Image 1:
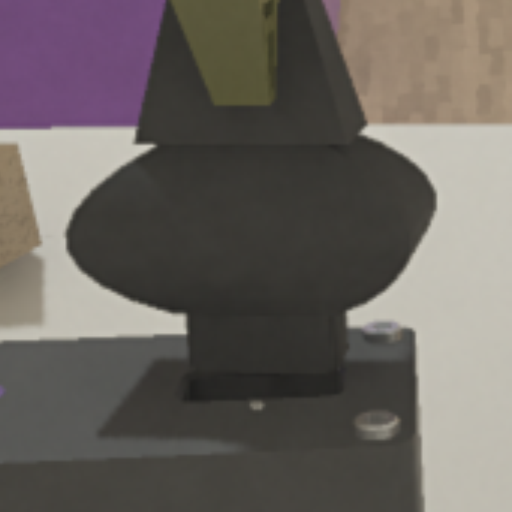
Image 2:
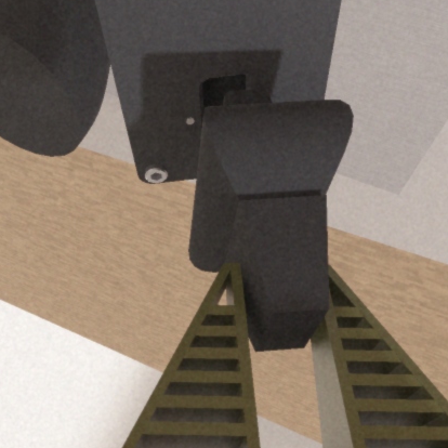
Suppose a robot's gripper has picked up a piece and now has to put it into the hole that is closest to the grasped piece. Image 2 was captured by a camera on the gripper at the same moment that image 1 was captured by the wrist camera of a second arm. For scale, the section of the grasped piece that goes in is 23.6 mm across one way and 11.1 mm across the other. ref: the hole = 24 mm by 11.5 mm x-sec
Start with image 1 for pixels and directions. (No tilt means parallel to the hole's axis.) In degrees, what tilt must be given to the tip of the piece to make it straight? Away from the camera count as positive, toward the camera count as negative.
+3°
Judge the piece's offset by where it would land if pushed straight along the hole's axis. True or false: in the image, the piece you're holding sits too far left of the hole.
False
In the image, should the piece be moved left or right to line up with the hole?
Left
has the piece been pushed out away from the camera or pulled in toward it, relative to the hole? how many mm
pushed out away from the camera, 2.8 mm
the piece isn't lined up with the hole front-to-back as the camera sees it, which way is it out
back, away from the camera
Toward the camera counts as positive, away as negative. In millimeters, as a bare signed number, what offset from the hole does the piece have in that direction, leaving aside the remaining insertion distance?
-2.8
